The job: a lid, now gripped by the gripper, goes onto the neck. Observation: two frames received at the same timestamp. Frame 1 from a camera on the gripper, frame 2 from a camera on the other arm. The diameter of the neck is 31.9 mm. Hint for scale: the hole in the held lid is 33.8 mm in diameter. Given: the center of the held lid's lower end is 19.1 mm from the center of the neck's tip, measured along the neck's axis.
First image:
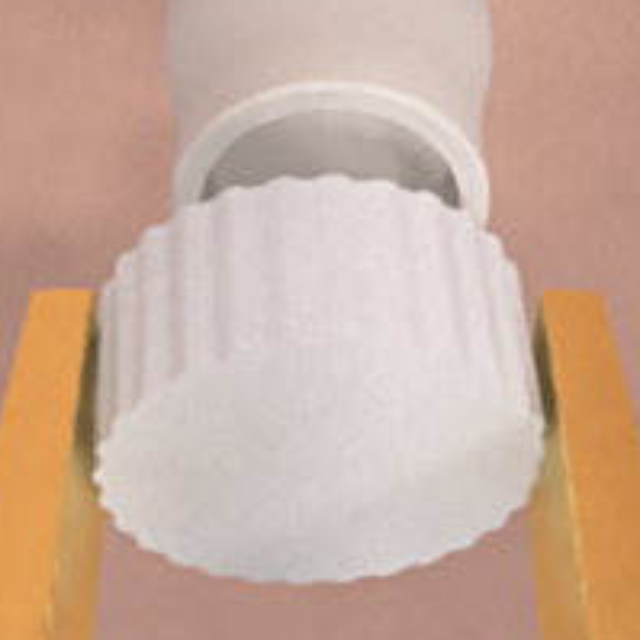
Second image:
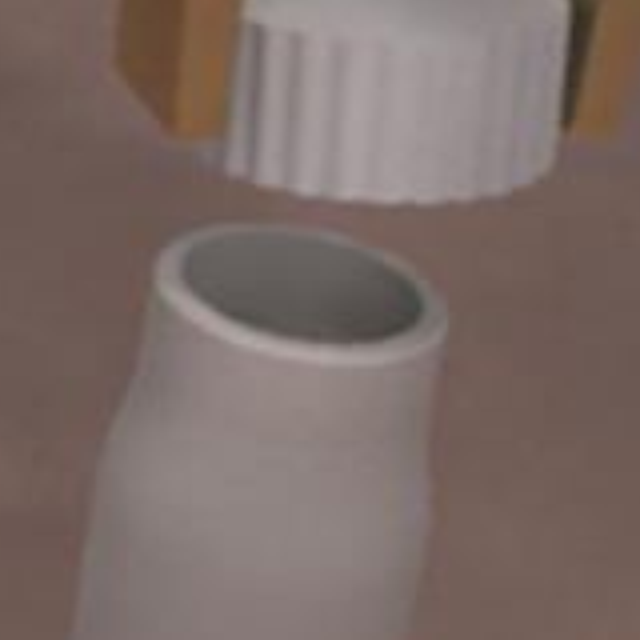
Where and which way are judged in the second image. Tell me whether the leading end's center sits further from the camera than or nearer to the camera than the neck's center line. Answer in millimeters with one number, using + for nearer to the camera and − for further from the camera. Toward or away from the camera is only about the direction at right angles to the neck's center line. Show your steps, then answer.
The second image: leading end at [364, 141], neck at [301, 285]
The first image: leading end at [310, 321], neck at [330, 212]
Let g be the gap along the axis, d the offset away from the second image's camera, and s the offset to the right in the second image
s ≈ 3.6 mm
In the second image it looks 16.0 mm out along the axis: 0.9 g + 0.44 d = 16.0
In the first image it looks -1.9 mm across the axis (right is positive): -0.48 d - 0.88 s = -1.9
Solving: g = 19.1 mm, d = -2.6 mm
Final answer: +2.6
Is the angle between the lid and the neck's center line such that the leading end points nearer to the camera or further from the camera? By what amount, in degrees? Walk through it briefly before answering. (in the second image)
Leading end at [364, 141]
10 mm back along its center line: [371, 49]
If it were straight, that would be at [381, 52]
The difference has a component of 2.2 px further from the camera
At about 3.33 px/mm, that's 2.2 / 3.33 = 0.7 mm
Its rear end leans asin(0.7 / 10) = 4° that way, so its leading end points nearer to the camera
Final answer: 4° nearer
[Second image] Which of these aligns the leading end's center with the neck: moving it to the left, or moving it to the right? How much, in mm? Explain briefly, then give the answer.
Leading end at [364, 141], neck at [301, 285]
Gap along the axis ≈ 19.1 mm
Pushed straight on, it lands at [332, 302]
Its miss has a component of 34.3 px to the right
Scale that way ≈ 9.51 px/mm
Offset = 34.3 / 9.51 = 3.6 mm
Final answer: 3.6 mm left
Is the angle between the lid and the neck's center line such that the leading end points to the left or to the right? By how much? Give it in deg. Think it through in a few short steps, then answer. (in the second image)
Leading end at [364, 141]
10 mm back along its center line: [371, 49]
If it were straight, that would be at [381, 52]
The difference has a component of 10.6 px to the left
At about 10.05 px/mm, that's 10.6 / 10.05 = 1.1 mm
Its rear end leans asin(1.1 / 10) = 6° that way, so its leading end points to the right
Final answer: 6° right
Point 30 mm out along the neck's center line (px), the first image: [333, 444]
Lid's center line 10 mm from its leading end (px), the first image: [317, 414]
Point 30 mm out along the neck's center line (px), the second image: [349, 30]
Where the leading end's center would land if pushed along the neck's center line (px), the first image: [310, 181]
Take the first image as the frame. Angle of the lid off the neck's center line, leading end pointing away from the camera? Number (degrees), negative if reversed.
-6
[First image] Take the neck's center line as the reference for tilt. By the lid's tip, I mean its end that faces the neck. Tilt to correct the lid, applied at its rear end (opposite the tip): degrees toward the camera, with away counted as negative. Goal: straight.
6°
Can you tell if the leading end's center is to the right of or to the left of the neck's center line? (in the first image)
Left
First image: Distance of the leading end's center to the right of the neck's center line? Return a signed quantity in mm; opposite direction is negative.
-1.9
